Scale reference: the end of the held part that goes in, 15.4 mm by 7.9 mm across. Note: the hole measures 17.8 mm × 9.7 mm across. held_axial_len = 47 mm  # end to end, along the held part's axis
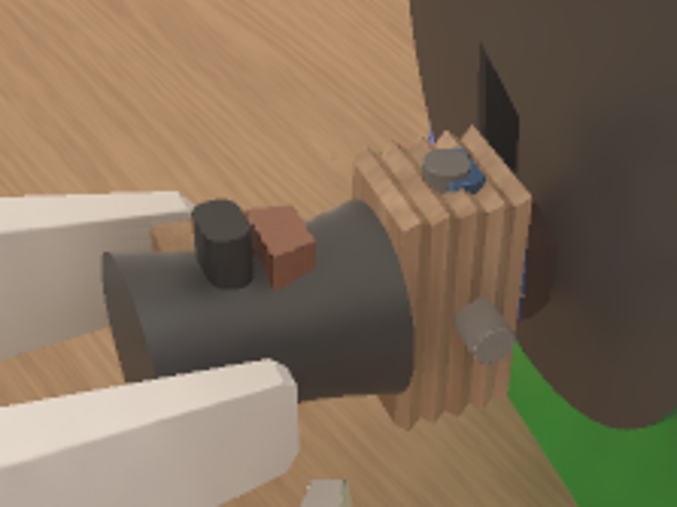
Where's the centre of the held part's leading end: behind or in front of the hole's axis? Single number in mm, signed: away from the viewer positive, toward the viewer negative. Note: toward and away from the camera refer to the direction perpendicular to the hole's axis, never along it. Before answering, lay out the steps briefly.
Tip at (541, 257), hole at (497, 137)
Gap along the axis ≈ 0.7 mm
Pushed straight in, it lands at (546, 255)
Its miss has a component of 19.3 px toward the viewer
Scale that way ≈ 3.14 px/mm
Offset = 19.3 / 3.14 = 6.1 mm
Answer: -6.1
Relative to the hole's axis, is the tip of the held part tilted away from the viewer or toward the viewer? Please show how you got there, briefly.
If it were straight, the held part would be seen about 68° from end-on
It's seen about 64° from end-on
Its rear end leans 68 - 64 = 4° toward the viewer, so its tip points away from the viewer
Answer: away
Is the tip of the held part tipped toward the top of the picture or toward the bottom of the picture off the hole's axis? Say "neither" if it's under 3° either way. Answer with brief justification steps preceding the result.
Tip at (541, 257)
30 mm back along its center line: (292, 318)
If it were straight, that would be at (290, 326)
The difference has a component of 7.8 px toward the top of the picture
At about 9.46 px/mm, that's 7.8 / 9.46 = 0.8 mm
Its rear end leans asin(0.8 / 30) = 2° that way, so its tip points toward the bottom of the picture
Answer: neither
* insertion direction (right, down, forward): [0.90, -0.29, 0.33]
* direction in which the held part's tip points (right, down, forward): [0.88, -0.27, 0.40]
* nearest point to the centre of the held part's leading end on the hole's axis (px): (491, 138)
